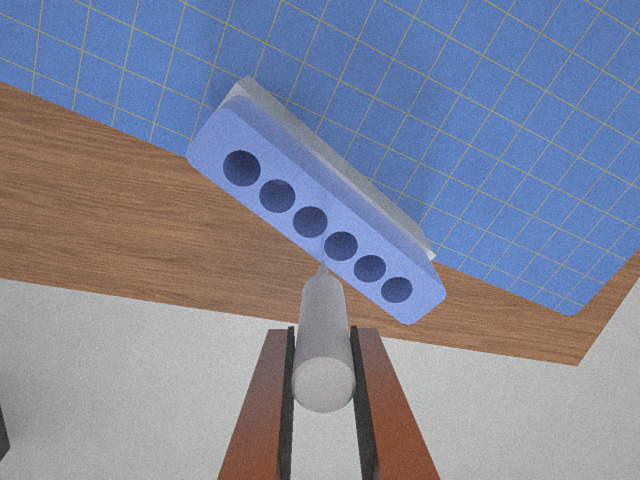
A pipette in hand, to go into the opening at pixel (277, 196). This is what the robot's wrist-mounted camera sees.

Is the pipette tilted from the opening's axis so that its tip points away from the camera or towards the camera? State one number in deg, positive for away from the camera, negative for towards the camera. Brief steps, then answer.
Tip at [322, 262]
50 mm back along its center line: [323, 301]
If it were straight, that would be at [326, 325]
The difference has a component of 21.7 px towards the camera
At about 1.99 px/mm, that's 21.7 / 1.99 = 10.9 mm
Its tail end leans asin(10.9 / 50) = 13° that way, so its tip points away from the camera
So: 13
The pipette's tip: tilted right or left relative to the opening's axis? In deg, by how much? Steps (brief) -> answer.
Tip at [322, 262]
50 mm back along its center line: [323, 301]
If it were straight, that would be at [326, 325]
The difference has a component of 5.0 px left
At about 2.49 px/mm, that's 5.0 / 2.49 = 2.0 mm
Its tail end leans asin(2.0 / 50) = 2° that way, so its tip points right
So: 2° right
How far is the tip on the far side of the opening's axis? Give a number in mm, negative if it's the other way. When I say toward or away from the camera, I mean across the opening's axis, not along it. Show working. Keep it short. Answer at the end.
Tip at [322, 262], opening at [277, 196]
Gap along the axis ≈ 2.3 mm
Pushed straight in, it lands at [322, 259]
Its miss has a component of 60.5 px away from the camera
Scale that way ≈ 1.78 px/mm
Offset = 60.5 / 1.78 = 34.0 mm
So: 34.0
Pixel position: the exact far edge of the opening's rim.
[276, 213]
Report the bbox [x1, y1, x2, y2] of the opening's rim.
[259, 179, 295, 213]
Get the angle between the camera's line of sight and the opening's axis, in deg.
22
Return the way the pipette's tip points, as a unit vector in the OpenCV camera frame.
[0.01, -0.26, 0.97]
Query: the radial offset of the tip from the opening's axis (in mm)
41.8
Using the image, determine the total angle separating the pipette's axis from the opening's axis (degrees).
13
